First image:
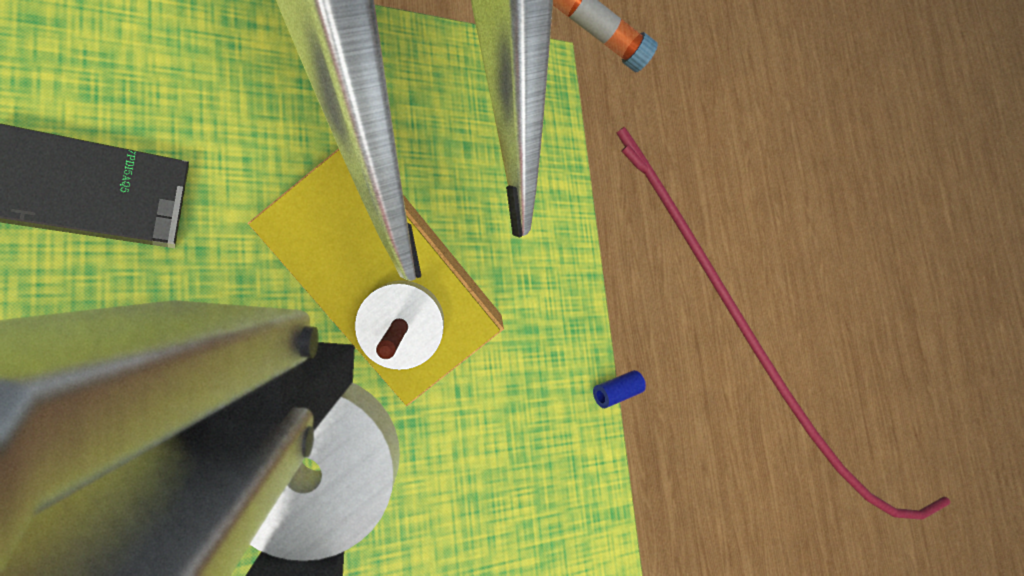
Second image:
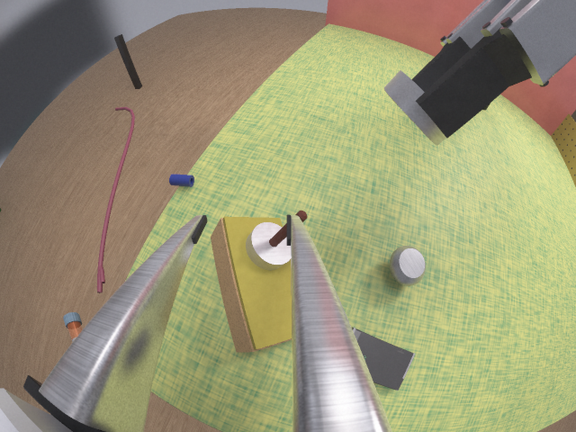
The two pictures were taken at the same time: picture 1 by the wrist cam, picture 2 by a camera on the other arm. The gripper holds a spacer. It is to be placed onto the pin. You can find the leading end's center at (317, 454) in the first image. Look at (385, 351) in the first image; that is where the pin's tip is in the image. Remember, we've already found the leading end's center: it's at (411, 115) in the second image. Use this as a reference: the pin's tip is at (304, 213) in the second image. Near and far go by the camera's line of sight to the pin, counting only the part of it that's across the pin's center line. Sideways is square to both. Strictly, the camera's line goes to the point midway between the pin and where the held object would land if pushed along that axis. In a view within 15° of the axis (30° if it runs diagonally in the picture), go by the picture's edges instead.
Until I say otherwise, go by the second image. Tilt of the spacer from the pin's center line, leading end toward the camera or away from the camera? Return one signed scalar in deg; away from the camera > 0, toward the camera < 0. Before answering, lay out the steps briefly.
If it were straight, the spacer would be seen about 87° from end-on
It's seen about 85° from end-on
Its tail end leans 87 - 85 = 2° toward the camera, so its leading end points away from the camera
Answer: 2
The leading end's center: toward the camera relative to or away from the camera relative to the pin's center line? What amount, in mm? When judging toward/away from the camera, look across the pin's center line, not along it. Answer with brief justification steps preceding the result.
The second image: leading end at (411, 115), pin at (304, 213)
The first image: leading end at (317, 454), pin at (385, 351)
Let g be the gap along the axis, d the offset away from the second image's camera, and s the offset downward in the second image
s ≈ 2.2 mm
In the second image it looks 71.0 mm out along the axis: 0.77 g + 0.64 d - 0.01 s = 71.0
In the first image it looks 28.0 mm out along the axis: 0.27 g + 0.94 d + 0.2 s = 28.0
Solving: g = 89.2 mm, d = 3.7 mm
Answer: away, 3.7 mm
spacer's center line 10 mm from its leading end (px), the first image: (306, 470)
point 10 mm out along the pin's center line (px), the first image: (381, 357)
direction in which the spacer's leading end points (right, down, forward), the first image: [-0.06, -0.10, 0.99]
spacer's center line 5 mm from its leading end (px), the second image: (418, 109)
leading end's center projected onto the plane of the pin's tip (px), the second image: (308, 213)
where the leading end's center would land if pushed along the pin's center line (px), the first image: (376, 358)
